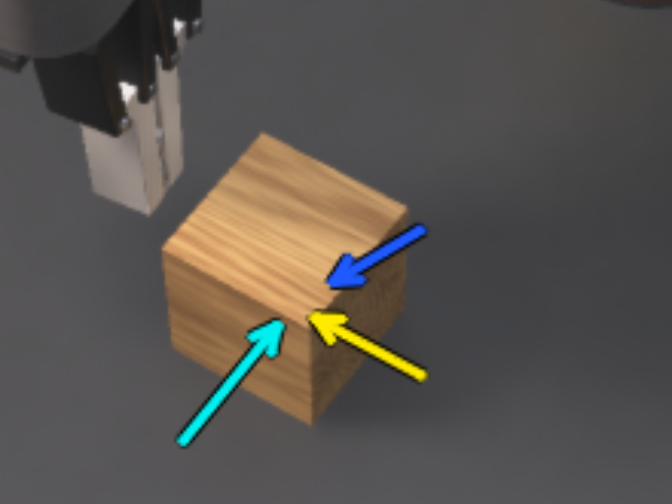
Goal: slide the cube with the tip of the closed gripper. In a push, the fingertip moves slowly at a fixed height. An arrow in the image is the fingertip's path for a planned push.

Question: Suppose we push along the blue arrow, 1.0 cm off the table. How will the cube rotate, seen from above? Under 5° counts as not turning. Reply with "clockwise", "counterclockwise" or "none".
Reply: none
